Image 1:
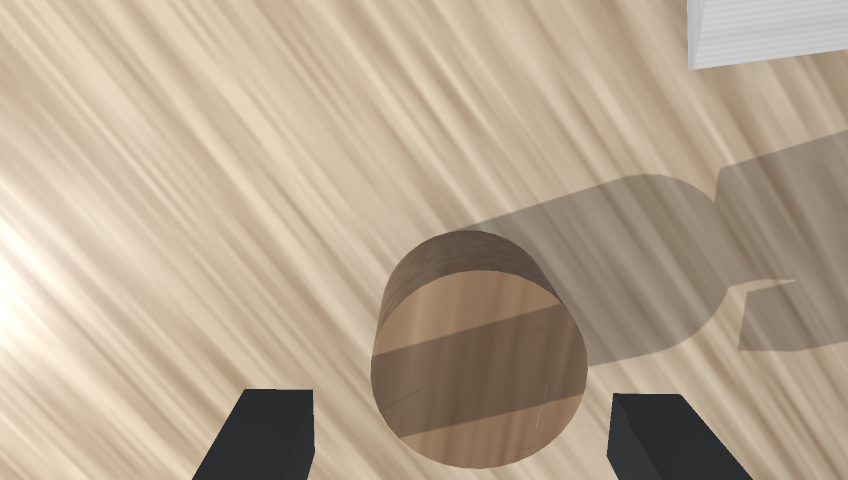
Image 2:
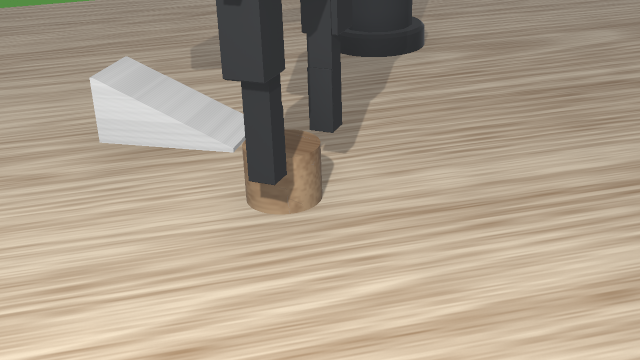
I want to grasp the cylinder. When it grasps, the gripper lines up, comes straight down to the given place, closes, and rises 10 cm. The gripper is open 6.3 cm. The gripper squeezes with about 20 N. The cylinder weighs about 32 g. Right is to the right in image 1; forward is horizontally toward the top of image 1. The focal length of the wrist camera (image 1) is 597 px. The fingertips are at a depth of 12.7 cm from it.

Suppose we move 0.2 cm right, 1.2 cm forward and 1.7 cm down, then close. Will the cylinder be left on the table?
No.
